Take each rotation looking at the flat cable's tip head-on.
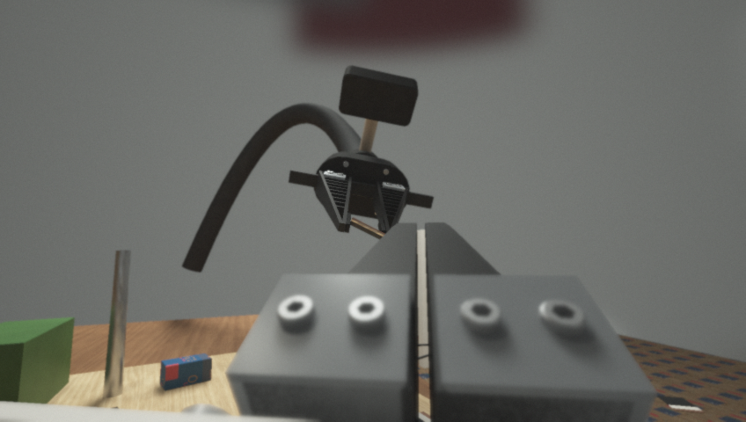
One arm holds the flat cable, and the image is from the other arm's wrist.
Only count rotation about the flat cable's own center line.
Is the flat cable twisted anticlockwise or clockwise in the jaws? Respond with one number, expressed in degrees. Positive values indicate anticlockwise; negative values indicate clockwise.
-17
